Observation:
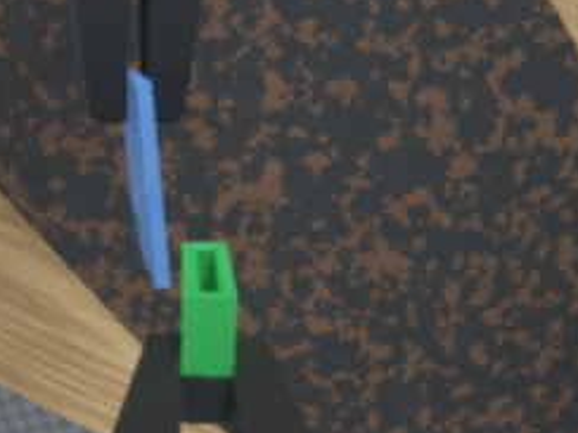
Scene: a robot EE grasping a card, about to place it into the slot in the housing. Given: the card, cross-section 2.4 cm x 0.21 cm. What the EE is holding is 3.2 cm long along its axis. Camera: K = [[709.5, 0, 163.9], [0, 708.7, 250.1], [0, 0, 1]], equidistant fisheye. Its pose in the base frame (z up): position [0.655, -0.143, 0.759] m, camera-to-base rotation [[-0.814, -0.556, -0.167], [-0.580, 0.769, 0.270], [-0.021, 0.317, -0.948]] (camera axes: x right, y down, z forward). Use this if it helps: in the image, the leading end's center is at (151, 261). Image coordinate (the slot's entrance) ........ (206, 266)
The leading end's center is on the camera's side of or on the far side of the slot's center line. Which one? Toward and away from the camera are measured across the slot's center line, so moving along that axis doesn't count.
camera's side
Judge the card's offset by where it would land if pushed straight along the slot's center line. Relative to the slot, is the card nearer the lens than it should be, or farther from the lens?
Nearer
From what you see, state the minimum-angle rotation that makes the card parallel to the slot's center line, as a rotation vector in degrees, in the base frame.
[3, 2, -5]
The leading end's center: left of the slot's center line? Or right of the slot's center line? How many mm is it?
left, 9.6 mm
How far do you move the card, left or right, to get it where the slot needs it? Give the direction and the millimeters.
9.6 mm right
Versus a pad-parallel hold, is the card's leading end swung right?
yes
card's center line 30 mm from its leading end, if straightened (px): (152, 84)
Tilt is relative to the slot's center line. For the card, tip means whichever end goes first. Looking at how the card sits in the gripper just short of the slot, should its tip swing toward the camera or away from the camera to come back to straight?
Its tip should swing 4° toward the camera.
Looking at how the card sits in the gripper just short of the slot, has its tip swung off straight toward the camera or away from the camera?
Its tip has swung 4° away from the camera.
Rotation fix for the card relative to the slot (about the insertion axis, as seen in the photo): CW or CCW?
CW
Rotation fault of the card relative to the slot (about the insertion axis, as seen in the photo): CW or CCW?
CCW
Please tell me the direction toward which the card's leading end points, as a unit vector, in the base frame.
[-0.65, 0.76, -0.04]
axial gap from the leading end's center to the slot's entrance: 2.1 mm
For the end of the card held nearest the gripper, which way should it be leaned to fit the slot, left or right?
right
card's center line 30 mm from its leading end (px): (133, 86)
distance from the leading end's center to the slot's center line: 10.4 mm
